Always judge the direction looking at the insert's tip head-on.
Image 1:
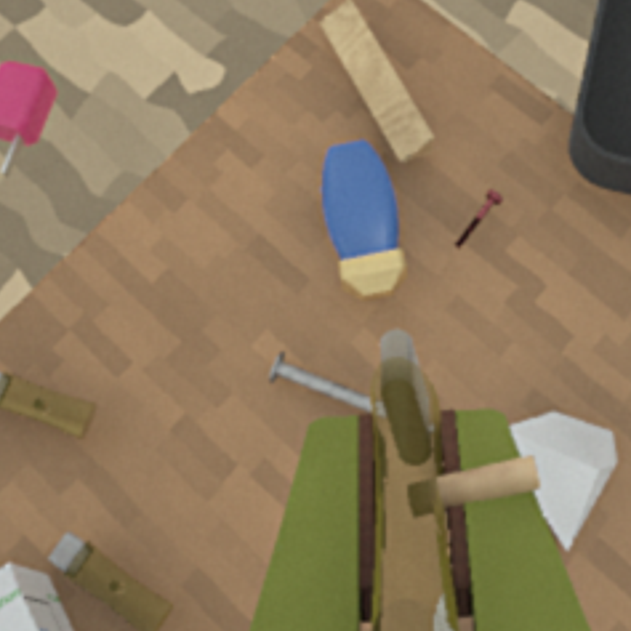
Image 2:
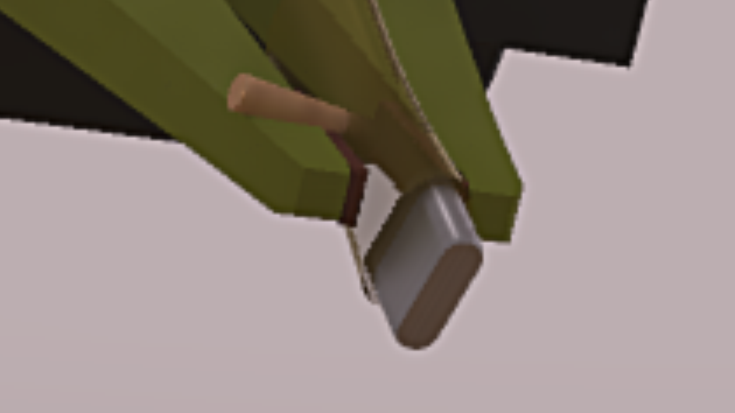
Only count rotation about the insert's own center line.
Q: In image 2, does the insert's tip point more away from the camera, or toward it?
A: toward

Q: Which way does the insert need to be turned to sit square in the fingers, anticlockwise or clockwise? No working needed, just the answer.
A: anticlockwise
